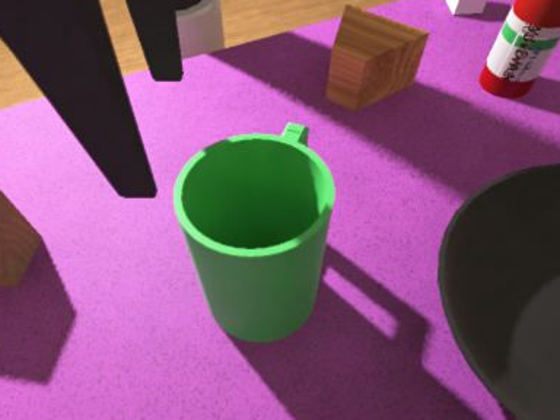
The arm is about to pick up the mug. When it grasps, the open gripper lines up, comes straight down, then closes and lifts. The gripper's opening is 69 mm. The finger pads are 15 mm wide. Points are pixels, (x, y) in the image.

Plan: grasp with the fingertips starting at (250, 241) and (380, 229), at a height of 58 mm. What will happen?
It's held firmly, and lifts cleanly.
